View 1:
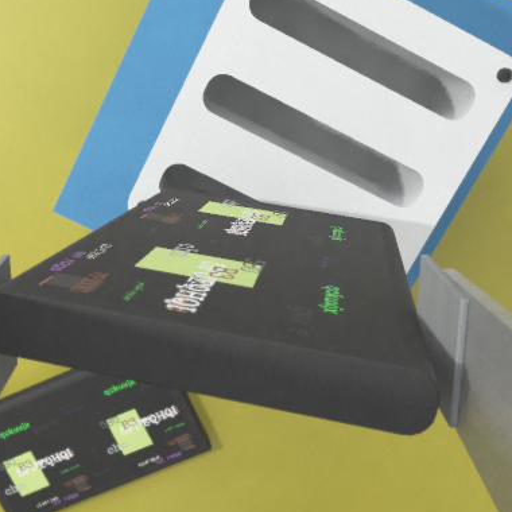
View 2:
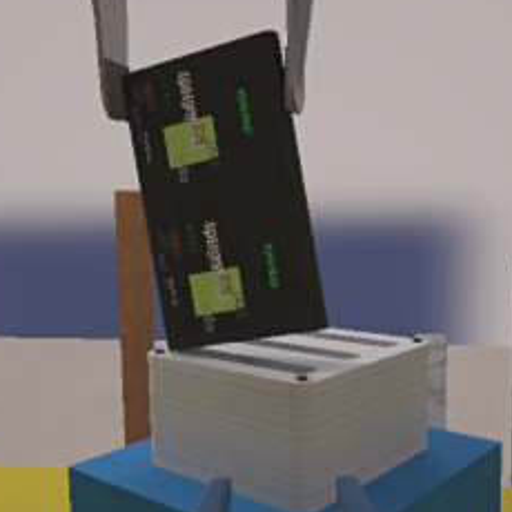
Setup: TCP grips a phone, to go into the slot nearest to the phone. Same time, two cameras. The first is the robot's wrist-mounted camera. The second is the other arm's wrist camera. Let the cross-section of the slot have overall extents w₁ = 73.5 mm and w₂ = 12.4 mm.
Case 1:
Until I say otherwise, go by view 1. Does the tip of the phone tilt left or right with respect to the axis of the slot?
Right

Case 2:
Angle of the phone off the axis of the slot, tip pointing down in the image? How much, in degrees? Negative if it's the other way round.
+4

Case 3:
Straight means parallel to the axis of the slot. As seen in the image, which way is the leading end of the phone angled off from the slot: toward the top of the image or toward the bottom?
bottom

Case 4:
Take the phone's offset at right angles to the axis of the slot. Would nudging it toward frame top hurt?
Yes

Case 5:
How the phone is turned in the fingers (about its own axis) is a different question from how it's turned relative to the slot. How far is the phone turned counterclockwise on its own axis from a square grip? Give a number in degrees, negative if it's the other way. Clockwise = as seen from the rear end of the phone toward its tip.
-8

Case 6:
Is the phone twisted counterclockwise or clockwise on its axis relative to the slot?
Counterclockwise

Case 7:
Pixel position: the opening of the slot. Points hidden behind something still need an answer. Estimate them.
(268, 227)

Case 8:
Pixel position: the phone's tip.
(273, 221)

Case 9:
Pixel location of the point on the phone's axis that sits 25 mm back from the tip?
(264, 238)

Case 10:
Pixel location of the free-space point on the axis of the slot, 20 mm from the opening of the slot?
(273, 245)

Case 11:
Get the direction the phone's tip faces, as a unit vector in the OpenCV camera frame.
[0.17, -0.19, 0.97]

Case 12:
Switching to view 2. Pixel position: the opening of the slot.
(241, 359)

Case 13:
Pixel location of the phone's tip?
(245, 340)

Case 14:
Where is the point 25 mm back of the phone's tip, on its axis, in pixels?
(235, 280)

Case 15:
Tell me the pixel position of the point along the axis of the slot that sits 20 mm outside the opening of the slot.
(240, 310)

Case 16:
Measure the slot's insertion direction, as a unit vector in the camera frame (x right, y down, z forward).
[0.01, 0.99, 0.12]

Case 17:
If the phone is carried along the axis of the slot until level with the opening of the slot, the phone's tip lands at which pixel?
(246, 357)

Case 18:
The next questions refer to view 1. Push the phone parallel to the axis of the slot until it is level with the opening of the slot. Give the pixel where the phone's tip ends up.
(271, 215)
